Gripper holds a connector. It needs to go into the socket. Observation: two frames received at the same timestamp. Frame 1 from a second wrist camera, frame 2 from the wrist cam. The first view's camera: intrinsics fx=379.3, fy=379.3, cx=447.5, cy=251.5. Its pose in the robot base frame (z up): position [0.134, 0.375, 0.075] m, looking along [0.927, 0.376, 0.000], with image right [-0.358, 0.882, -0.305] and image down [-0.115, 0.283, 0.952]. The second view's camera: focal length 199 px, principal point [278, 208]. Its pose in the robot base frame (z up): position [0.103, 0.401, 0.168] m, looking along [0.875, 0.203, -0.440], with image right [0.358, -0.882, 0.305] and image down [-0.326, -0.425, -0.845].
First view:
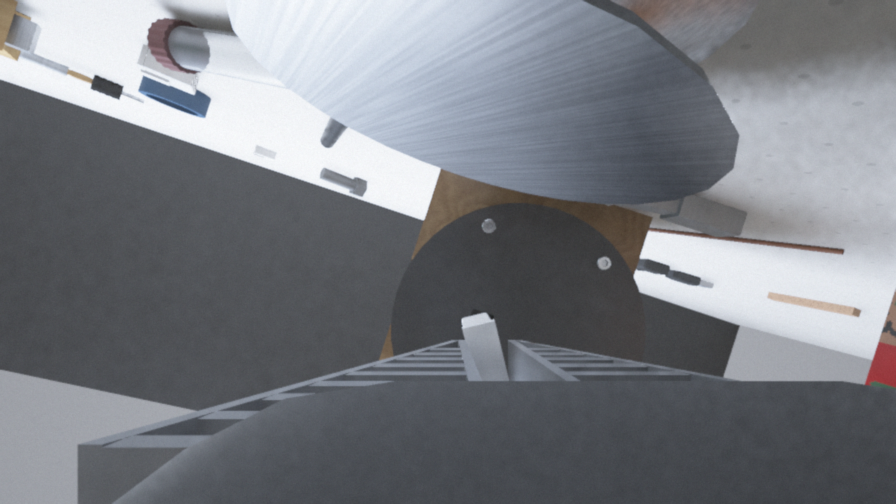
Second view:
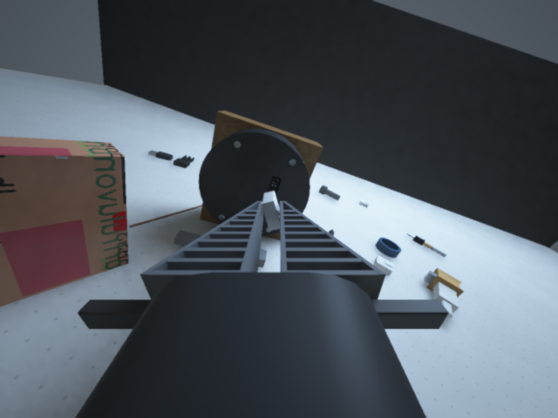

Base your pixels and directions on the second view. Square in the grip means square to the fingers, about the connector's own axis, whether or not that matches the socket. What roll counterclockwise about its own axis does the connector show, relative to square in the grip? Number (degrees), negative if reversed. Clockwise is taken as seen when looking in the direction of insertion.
14
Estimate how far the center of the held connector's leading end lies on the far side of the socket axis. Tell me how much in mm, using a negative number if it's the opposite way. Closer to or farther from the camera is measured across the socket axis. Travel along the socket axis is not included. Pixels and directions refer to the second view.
3
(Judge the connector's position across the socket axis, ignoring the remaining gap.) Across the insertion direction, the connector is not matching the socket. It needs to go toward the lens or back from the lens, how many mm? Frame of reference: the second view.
Toward the lens, 3 mm.
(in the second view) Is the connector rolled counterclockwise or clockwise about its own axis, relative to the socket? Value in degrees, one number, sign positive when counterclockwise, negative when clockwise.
31
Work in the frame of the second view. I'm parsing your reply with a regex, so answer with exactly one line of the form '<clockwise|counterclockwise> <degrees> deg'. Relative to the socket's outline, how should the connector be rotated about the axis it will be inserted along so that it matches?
clockwise 31 deg
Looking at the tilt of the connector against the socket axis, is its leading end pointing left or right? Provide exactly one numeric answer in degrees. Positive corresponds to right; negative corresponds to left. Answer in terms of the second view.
0
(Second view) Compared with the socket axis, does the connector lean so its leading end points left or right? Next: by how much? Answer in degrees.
0 degrees
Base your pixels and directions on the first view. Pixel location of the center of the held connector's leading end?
[481, 346]
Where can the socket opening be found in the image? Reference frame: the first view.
[475, 338]
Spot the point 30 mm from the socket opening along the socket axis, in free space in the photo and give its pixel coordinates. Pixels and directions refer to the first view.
[482, 359]
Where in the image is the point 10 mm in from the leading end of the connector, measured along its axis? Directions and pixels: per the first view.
[484, 355]
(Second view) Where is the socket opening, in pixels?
[273, 188]
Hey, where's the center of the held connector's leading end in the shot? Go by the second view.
[272, 203]
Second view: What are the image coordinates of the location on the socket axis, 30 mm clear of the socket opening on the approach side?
[272, 202]
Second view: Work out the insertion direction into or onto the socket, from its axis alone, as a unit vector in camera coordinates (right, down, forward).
[0.00, -0.46, 0.89]
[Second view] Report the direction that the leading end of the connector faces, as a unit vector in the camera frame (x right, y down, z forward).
[0.00, -0.46, 0.89]
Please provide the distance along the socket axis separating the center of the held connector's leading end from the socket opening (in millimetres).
26
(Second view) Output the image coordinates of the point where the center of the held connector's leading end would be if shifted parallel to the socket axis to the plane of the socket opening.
[273, 191]
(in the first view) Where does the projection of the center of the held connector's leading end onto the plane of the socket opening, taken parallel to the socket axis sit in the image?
[475, 330]
